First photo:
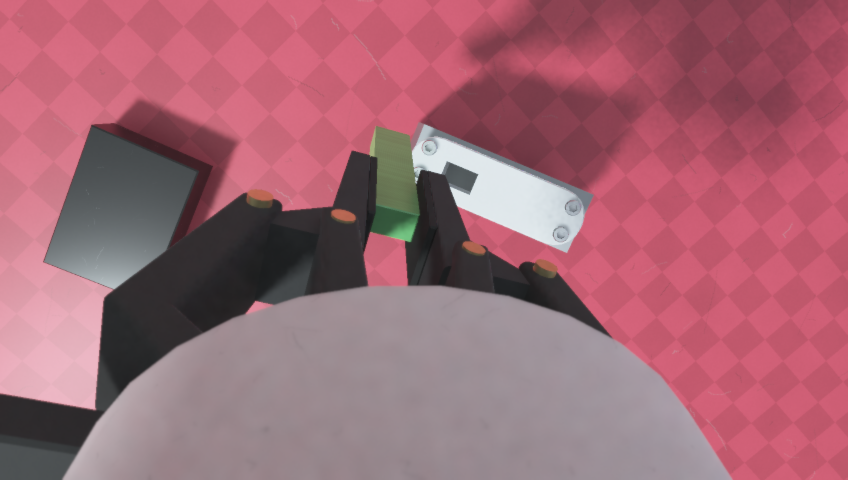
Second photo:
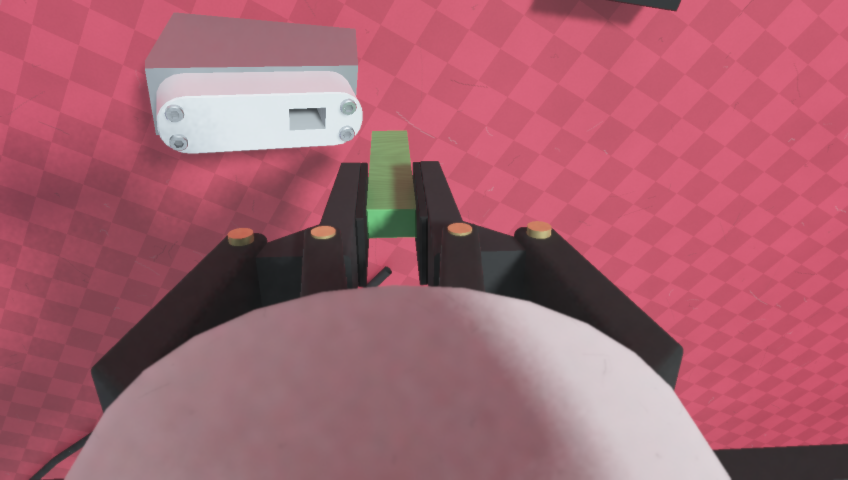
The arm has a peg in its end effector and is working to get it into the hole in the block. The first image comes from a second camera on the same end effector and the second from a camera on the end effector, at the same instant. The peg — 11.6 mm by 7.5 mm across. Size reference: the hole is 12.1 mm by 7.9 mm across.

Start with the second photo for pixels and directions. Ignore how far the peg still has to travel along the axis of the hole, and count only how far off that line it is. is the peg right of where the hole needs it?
yes

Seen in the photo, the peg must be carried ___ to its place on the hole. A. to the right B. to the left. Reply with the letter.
B

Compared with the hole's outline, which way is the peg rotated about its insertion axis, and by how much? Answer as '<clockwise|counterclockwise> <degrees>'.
counterclockwise 5

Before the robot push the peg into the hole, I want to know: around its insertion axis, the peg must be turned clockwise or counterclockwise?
Clockwise

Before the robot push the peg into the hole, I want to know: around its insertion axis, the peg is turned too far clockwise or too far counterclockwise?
Too far counterclockwise

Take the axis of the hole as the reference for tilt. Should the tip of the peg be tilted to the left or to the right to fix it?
The tip should be tilted to the left.

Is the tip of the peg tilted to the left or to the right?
The tip is tilted to the right.

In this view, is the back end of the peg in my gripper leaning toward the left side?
Yes

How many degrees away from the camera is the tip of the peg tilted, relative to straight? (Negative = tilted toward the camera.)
19°

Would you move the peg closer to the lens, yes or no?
Yes

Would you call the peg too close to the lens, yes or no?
No
